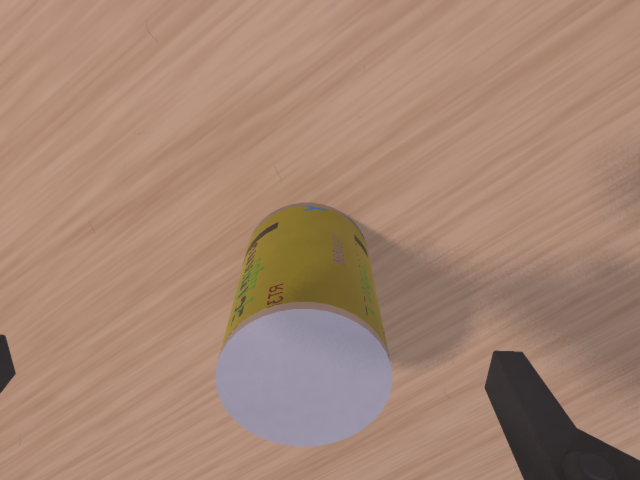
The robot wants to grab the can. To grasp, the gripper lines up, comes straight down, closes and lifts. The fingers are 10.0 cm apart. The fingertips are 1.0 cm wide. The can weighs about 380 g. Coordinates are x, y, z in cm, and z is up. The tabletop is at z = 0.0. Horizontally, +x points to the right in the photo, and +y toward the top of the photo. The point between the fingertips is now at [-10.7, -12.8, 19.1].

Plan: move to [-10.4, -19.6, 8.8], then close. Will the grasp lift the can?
Yes.

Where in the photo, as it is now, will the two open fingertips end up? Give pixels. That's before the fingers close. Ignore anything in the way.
[181, 327] and [403, 334]

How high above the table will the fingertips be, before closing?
8.8 cm

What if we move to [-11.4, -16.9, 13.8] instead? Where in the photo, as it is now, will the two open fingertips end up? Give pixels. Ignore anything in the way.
[104, 349] and [401, 358]

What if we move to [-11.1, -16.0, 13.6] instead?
[111, 325] and [411, 335]
